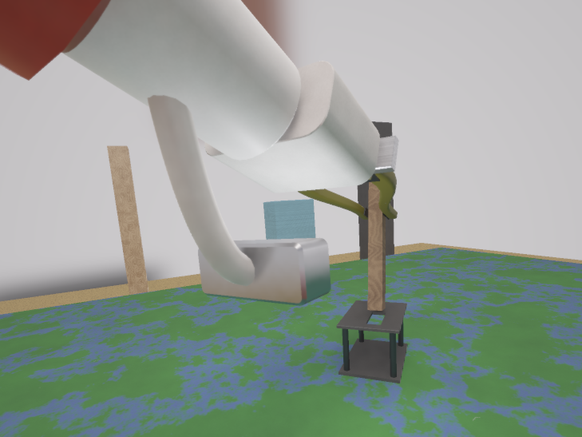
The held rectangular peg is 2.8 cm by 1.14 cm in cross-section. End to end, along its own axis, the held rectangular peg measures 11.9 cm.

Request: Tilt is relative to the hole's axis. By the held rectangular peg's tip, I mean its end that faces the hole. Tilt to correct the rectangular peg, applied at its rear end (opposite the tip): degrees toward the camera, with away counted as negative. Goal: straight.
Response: 14°
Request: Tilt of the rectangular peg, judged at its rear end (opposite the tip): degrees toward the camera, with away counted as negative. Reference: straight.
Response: -14°
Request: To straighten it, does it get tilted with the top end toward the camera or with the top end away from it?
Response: Top toward
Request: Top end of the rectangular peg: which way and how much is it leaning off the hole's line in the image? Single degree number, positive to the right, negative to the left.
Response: 2°
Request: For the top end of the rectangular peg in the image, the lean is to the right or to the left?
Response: right
